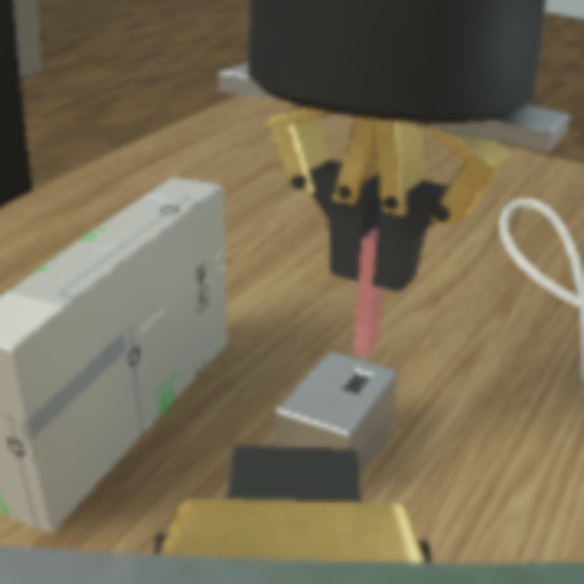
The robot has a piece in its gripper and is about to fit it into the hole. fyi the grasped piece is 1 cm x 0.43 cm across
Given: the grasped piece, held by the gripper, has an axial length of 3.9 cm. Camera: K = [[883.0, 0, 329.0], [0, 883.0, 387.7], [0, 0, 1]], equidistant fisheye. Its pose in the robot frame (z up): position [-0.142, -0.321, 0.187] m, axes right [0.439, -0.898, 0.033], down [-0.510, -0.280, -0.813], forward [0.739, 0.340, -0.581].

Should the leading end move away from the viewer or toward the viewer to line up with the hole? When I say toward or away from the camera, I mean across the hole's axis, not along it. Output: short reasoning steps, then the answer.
Leading end at [366, 347], hole at [356, 381]
Gap along the axis ≈ 9.4 mm
Pushed straight in, it lands at [364, 371]
Its miss has a component of 10.6 px away from the viewer
Scale that way ≈ 1.76 px/mm
Offset = 10.6 / 1.76 = 6.0 mm
So: Toward
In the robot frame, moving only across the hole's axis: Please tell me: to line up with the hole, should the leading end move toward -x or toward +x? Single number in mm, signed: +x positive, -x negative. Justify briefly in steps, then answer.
Move to the right ≈ -2.3 mm, along [0.38, -0.93, 0.00]
Move away from the viewer ≈ -6.0 mm, along [0.93, 0.38, 0.00]
x: -2.3 × 0.38 + -6.0 × 0.93 = -6.5 mm
So: -6.5
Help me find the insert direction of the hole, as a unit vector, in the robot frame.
[0.00, 0.00, -1.00]
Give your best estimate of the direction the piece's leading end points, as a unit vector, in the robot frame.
[-0.02, 0.01, -1.00]
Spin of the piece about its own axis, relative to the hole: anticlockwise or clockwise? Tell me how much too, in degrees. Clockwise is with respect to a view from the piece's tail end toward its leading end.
Can't tell exactly from this view: somewhere between 22° clockwise and 21° anticlockwise. I'd look again from closer, or from another side.
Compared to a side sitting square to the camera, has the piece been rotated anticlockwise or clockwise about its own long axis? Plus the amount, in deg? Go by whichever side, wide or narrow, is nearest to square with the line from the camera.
Hard to tell from this view: probably between 58° clockwise and 15° clockwise. A closer look or another angle would help.
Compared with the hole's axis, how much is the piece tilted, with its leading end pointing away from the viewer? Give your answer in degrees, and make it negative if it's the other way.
-1
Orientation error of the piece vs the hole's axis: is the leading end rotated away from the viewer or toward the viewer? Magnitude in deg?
1° toward
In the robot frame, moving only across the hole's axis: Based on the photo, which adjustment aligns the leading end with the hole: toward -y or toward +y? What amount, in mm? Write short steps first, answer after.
Move to the right ≈ -2.3 mm, along [0.38, -0.93, 0.00]
Move away from the viewer ≈ -6.0 mm, along [0.93, 0.38, 0.00]
y: -2.3 × -0.93 + -6.0 × 0.38 = -0.1 mm
So: 0.1 mm -y
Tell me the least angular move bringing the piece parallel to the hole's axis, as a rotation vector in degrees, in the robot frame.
[-1, -1, 0]
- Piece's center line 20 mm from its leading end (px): [370, 292]
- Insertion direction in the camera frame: [-0.03, 0.81, 0.58]
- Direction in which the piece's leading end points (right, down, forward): [-0.05, 0.82, 0.57]
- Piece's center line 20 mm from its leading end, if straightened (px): [369, 292]
